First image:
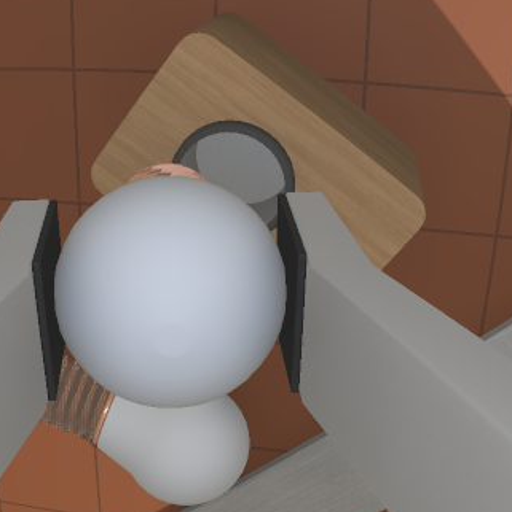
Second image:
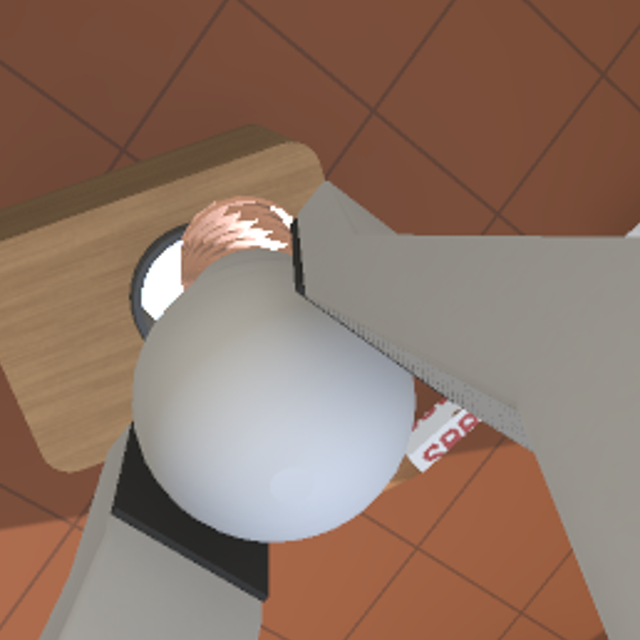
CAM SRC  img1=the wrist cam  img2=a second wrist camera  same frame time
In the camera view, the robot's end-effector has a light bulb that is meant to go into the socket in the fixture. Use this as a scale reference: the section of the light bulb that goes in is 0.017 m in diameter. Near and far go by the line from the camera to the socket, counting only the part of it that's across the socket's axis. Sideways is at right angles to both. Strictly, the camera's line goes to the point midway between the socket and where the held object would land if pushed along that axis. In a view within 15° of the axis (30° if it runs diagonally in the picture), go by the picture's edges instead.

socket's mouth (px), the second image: [208, 300]
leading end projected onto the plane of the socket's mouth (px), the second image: [232, 240]
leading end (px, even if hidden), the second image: [243, 253]
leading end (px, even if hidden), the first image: [167, 211]
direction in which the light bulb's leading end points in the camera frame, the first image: [-0.04, -0.36, 0.93]
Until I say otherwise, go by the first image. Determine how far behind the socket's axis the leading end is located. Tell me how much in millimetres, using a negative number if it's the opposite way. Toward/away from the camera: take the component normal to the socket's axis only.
+6
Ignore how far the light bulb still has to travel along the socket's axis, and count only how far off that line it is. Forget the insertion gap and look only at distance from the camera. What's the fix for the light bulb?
Move it toward the camera.
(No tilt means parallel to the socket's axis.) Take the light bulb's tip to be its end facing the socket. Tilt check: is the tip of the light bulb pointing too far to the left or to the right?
left
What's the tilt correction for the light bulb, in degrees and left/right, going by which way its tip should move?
10° right
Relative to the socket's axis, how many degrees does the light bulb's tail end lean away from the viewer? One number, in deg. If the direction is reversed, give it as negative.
-10
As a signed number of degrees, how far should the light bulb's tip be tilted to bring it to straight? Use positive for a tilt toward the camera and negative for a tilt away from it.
+10°
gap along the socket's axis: 9 mm
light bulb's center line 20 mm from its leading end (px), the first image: [169, 251]
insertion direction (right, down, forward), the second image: [-0.24, -0.33, 0.91]
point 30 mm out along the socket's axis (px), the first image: [195, 253]
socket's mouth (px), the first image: [230, 185]
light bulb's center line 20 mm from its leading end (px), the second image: [259, 327]
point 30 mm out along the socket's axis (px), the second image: [246, 363]
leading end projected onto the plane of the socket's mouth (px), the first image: [179, 193]
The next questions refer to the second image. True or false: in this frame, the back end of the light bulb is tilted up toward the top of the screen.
False
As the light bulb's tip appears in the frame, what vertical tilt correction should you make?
Tip tilted down
